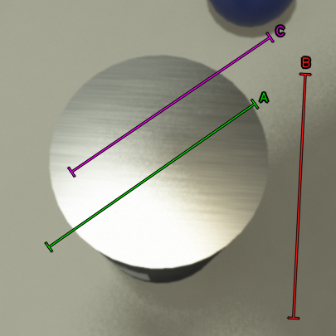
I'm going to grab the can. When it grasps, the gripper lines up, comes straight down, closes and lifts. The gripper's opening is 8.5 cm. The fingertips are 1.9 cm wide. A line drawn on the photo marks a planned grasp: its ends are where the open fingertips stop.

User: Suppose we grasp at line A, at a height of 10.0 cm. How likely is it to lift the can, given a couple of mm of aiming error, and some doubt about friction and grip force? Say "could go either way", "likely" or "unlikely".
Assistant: likely
